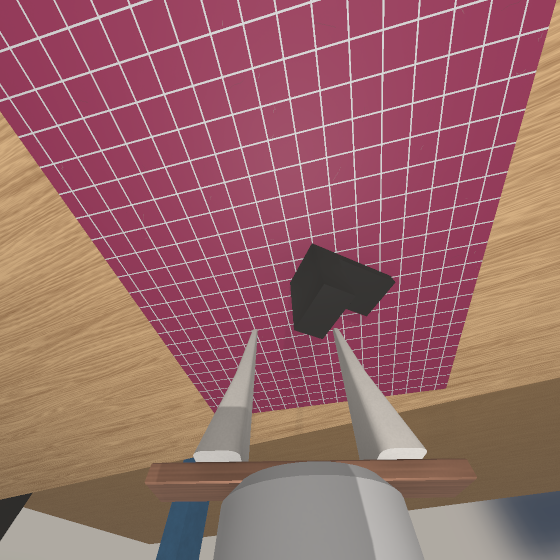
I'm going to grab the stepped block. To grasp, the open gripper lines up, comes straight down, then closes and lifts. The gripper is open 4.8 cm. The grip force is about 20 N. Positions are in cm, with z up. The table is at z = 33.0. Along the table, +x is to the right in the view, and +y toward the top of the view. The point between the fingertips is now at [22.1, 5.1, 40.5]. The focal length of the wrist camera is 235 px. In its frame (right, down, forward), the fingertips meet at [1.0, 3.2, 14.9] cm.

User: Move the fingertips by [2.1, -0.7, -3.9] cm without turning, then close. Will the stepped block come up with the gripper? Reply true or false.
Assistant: true
